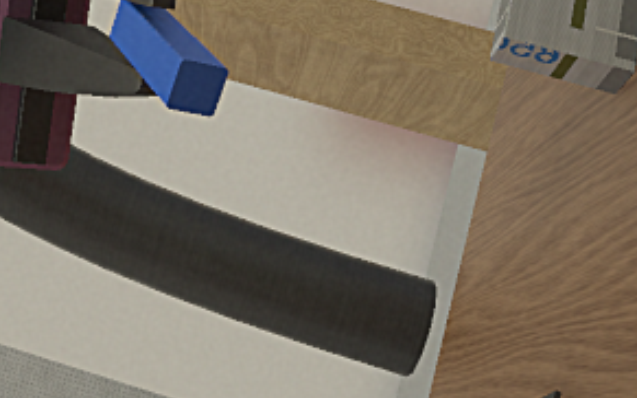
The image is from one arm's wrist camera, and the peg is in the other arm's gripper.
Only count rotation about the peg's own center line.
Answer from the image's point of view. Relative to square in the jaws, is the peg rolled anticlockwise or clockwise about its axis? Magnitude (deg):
5.8° clockwise

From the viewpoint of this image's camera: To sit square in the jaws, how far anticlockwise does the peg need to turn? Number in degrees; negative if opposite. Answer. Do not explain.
5.8

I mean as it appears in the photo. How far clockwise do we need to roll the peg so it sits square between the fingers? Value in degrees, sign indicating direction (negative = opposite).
-5.8
